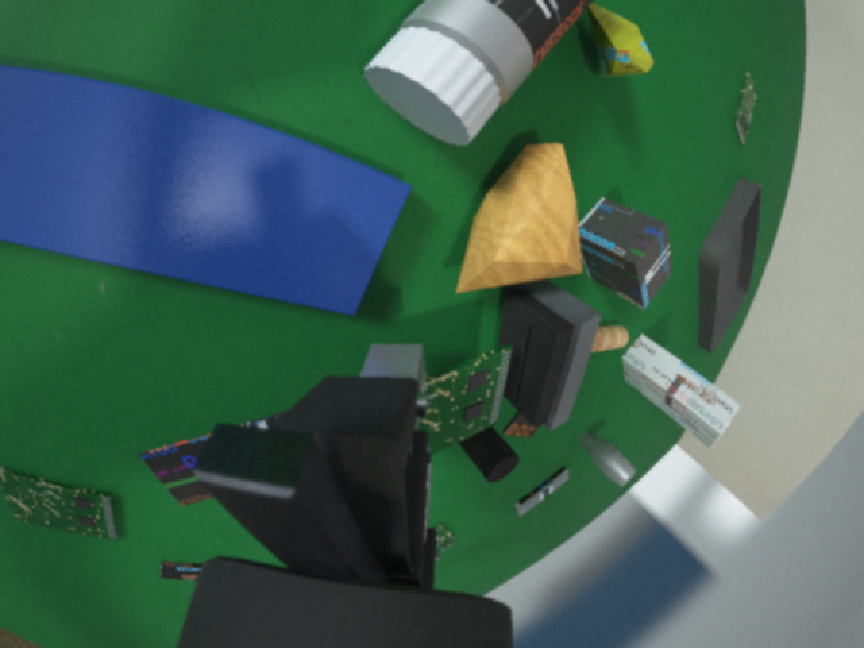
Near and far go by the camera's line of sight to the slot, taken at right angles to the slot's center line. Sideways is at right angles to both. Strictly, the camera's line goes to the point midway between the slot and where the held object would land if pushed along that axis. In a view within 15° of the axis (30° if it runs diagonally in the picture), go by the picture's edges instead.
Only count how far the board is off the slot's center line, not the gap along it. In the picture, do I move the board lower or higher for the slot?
Move it higher in the picture.
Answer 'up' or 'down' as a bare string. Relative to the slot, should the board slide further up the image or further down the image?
up
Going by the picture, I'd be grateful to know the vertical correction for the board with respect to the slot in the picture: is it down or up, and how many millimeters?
Up, 4 mm
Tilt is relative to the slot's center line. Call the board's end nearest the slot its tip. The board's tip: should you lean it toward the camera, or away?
toward
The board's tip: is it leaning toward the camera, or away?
away
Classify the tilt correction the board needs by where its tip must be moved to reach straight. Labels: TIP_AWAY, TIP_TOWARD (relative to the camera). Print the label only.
TIP_TOWARD
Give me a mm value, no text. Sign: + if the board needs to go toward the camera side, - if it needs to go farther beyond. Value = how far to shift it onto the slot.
-4
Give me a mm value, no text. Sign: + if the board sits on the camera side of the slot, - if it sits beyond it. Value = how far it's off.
4
